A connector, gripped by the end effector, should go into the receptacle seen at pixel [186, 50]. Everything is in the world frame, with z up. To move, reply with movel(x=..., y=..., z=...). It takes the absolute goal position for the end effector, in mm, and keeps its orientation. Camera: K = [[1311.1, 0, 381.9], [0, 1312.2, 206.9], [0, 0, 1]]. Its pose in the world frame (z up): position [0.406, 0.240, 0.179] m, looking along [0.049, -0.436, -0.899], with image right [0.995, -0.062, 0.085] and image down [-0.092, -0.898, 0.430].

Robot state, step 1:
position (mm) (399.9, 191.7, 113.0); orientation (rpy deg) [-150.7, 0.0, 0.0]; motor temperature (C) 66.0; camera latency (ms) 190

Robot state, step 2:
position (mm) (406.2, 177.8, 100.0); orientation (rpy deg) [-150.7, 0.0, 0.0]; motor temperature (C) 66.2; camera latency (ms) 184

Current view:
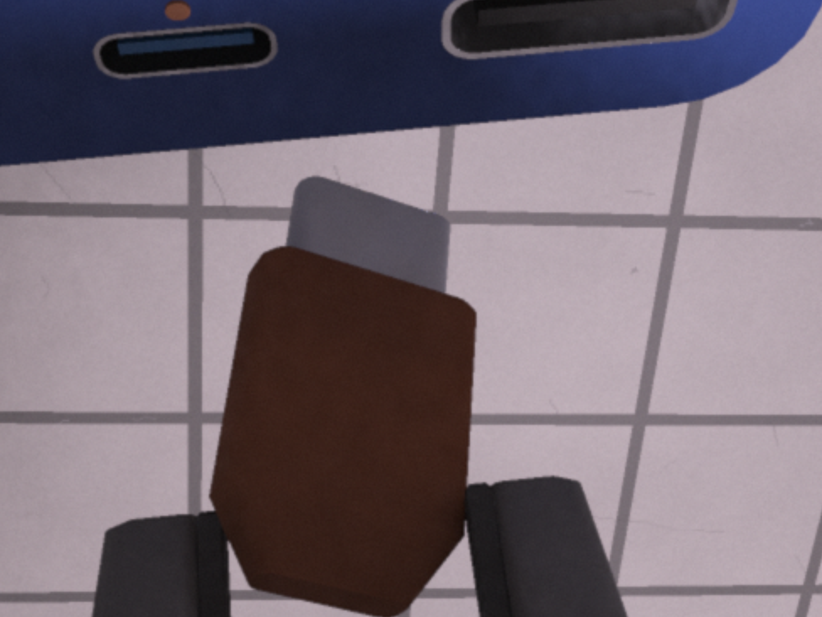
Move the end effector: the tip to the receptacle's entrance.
movel(x=391.6, y=192.0, z=95.9)
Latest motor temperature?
66.2 C
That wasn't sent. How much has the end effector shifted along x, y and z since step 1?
(6.3, -13.9, -13.0)
